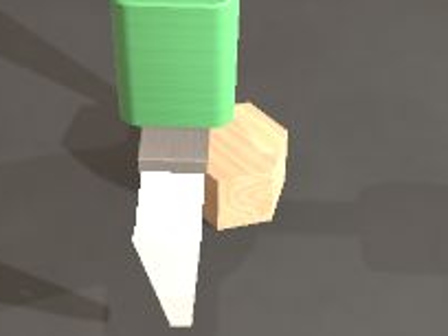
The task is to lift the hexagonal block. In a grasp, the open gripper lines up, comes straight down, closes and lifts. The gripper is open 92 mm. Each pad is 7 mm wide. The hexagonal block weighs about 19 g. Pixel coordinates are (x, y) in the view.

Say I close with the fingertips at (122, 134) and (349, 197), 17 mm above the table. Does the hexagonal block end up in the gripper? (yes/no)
yes
